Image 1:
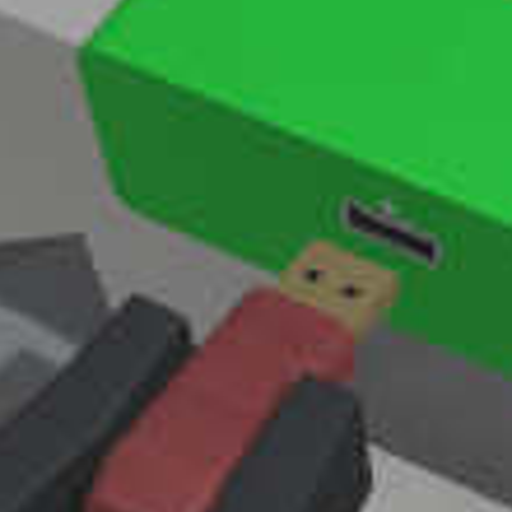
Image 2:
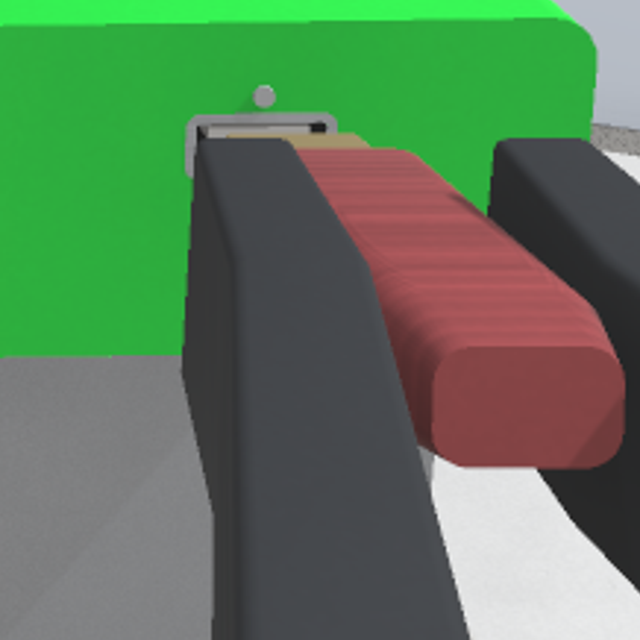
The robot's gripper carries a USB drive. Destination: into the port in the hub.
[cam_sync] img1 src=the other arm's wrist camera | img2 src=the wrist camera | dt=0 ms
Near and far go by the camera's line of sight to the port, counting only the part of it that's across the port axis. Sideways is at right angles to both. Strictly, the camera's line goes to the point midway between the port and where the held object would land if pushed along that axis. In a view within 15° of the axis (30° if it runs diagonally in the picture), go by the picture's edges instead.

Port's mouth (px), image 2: (260, 146)
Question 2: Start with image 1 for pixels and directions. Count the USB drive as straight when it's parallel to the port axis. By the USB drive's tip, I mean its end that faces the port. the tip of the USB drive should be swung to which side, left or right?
left
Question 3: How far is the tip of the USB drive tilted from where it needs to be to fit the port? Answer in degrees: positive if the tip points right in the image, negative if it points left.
+4°
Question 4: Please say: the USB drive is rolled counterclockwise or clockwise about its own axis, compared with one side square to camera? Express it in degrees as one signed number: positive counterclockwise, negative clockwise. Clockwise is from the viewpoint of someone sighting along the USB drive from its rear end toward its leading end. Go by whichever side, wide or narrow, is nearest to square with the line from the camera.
25
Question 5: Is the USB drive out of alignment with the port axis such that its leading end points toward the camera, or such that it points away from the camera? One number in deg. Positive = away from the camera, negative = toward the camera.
8
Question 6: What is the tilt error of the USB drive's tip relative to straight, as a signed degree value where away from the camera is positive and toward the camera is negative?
+8°
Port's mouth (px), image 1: (391, 233)
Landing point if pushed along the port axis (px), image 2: (263, 115)
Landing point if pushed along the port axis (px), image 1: (390, 218)
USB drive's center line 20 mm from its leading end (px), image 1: (267, 373)
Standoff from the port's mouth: 8.3 mm
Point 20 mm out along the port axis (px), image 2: (330, 260)
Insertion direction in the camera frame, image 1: [0.45, -0.74, 0.49]
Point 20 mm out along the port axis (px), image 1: (308, 352)
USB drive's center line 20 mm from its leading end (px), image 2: (370, 242)
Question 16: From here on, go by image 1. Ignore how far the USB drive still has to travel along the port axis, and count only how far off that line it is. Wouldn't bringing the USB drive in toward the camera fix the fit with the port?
No
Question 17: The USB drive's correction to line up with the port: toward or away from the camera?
Away
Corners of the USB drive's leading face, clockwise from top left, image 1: (313, 235), (399, 273), (398, 298), (314, 260)
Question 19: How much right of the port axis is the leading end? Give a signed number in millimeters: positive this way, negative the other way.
-1.2
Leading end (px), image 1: (356, 266)
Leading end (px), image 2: (290, 157)
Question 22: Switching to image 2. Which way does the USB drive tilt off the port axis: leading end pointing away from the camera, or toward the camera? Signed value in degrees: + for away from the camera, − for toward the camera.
8
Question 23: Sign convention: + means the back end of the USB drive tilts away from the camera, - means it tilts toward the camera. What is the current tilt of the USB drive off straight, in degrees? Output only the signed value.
-8
